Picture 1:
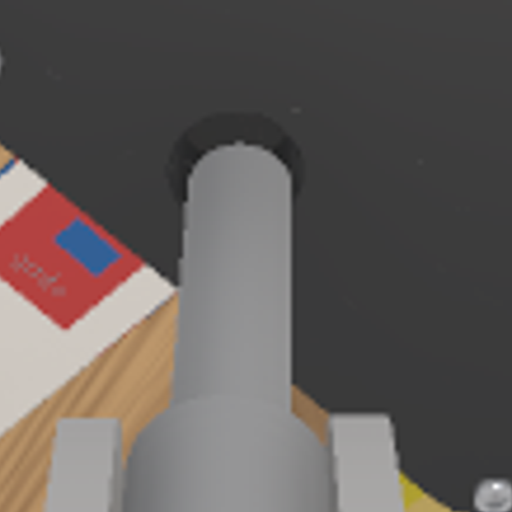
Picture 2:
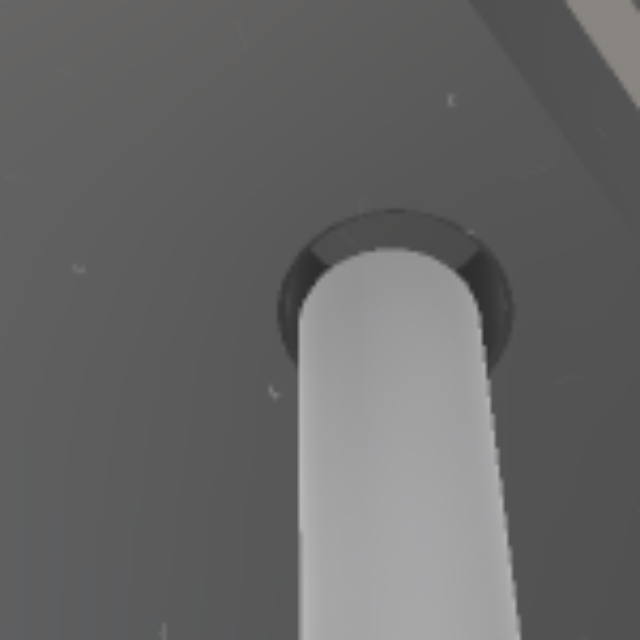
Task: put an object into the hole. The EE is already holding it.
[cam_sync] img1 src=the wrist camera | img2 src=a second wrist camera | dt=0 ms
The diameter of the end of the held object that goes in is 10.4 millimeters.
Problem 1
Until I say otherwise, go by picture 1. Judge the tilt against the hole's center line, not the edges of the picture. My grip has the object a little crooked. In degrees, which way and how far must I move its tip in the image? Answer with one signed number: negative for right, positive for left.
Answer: 2°

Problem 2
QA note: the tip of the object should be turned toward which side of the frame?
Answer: Left

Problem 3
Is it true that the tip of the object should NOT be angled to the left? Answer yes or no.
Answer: no

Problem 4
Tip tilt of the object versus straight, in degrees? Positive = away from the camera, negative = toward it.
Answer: -2°

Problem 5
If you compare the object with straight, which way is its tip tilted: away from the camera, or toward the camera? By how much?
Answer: Toward the camera, 2 degrees

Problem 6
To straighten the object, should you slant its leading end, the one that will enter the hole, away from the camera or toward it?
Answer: away
